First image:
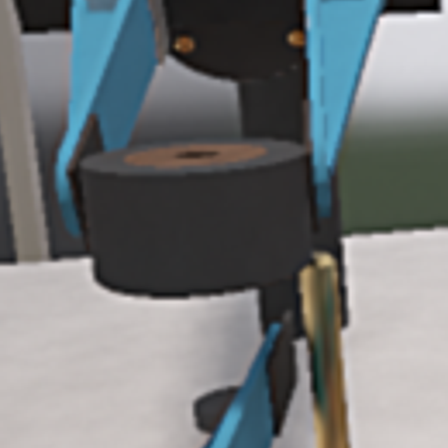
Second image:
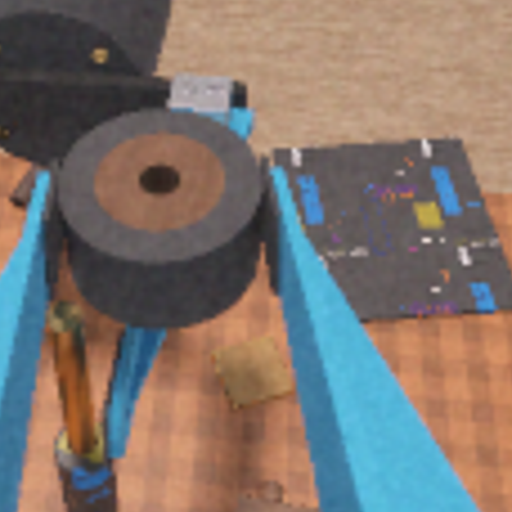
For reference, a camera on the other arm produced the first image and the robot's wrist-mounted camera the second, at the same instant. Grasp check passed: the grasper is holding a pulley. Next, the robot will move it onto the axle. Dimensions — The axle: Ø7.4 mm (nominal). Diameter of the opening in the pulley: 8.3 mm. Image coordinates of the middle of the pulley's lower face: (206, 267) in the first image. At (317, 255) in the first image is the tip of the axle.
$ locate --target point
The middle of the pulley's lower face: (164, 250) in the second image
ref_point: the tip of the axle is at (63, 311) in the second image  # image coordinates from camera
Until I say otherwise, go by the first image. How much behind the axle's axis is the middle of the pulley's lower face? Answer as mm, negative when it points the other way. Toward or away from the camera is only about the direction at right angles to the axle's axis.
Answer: -11.0
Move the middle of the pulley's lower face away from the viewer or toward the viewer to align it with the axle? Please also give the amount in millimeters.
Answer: away, 11.0 mm
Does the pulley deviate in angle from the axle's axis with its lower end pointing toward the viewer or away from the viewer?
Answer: away
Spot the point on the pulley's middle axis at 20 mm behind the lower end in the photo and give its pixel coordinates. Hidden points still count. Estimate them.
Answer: (197, 164)
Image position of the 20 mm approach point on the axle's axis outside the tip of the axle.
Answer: (309, 159)
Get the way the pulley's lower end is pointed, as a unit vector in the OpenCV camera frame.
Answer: [0.02, 0.98, 0.21]
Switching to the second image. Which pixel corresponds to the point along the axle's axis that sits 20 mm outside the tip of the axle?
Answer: (54, 254)
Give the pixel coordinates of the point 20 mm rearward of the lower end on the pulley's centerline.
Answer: (159, 186)
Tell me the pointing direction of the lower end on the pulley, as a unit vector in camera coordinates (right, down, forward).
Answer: [0.05, 0.77, 0.64]
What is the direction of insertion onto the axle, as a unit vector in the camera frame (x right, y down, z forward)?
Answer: [0.02, 0.72, 0.69]
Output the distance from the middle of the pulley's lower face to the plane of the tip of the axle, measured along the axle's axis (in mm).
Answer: 2.0 mm
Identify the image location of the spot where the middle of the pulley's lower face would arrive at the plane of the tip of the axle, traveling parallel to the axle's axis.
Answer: (164, 256)
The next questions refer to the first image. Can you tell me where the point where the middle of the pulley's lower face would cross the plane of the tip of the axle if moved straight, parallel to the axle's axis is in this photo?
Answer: (207, 277)
